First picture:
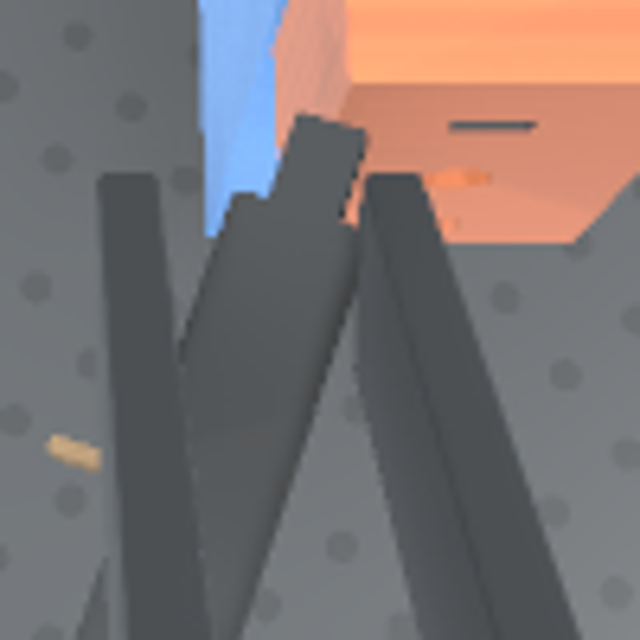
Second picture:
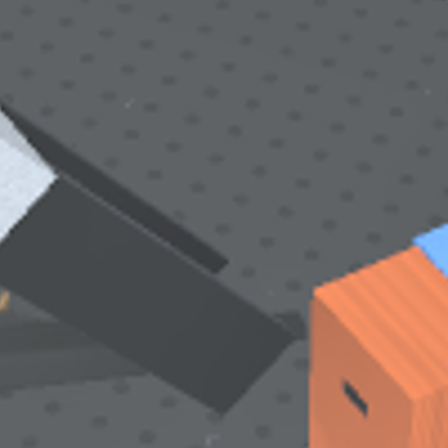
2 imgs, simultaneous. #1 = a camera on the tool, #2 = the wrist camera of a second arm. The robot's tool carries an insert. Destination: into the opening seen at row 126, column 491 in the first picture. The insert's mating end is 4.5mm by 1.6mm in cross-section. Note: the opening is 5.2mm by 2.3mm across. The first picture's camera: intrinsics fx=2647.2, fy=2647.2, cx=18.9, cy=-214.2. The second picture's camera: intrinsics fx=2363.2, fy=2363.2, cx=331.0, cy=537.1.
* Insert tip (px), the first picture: [333, 124]
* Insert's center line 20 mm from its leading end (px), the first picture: [228, 434]
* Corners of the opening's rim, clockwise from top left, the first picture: [453, 121], [535, 121], [529, 130], [447, 130]
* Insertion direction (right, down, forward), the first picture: [0.00, -0.93, 0.37]
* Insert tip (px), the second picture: [303, 325]
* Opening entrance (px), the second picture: [354, 397]
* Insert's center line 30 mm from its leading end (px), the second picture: [62, 351]
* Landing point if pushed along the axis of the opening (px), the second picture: [309, 322]
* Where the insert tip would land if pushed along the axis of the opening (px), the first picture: [333, 109]
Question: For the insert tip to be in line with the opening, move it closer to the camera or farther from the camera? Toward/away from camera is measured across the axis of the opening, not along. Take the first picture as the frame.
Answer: Farther
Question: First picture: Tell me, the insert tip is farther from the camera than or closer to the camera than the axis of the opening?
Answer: Closer
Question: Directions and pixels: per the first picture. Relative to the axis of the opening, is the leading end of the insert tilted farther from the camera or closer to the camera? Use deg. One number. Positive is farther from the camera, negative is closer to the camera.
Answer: 5
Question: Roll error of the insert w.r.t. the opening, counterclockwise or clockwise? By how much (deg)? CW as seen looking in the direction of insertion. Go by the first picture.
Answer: Can't tell exactly from this view: probably between 5° clockwise and 32° counterclockwise. A closer look or another angle would help.
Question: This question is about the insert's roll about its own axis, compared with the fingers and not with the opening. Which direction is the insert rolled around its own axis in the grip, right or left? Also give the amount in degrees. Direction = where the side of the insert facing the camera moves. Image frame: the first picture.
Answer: Hard to tell from this view: somewhere between 34° left and 3° right. A closer look or another angle would help.
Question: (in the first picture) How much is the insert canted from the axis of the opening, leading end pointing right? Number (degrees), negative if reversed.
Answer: 20
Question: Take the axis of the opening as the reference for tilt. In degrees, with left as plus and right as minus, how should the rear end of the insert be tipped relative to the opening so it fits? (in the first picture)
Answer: -20°
